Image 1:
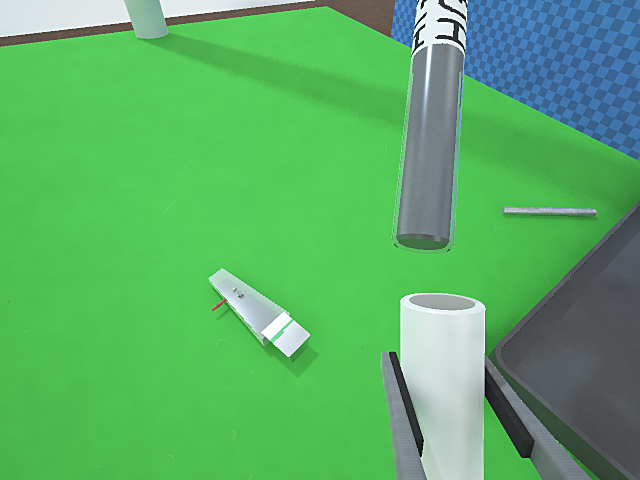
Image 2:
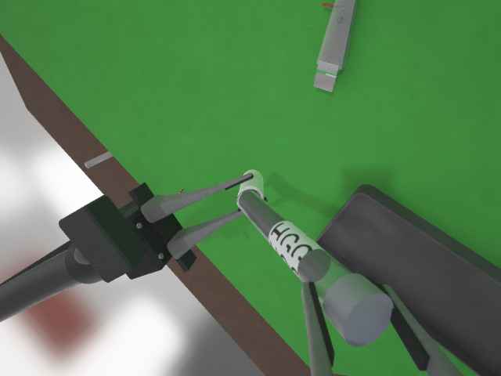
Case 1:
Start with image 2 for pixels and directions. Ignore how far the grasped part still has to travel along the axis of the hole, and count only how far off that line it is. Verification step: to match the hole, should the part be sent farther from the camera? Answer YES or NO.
YES
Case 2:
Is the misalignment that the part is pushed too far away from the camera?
No
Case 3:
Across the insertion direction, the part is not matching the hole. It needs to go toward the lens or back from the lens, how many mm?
Back from the lens, 4.0 mm.
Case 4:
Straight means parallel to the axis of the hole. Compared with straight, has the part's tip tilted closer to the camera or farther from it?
Farther from the camera.
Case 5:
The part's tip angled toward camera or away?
away
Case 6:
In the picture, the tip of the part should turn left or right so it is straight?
right
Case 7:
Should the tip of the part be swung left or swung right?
It should be swung right.
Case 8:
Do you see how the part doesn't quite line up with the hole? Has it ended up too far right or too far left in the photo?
It's ended up too far left.
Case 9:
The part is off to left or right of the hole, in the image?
Left
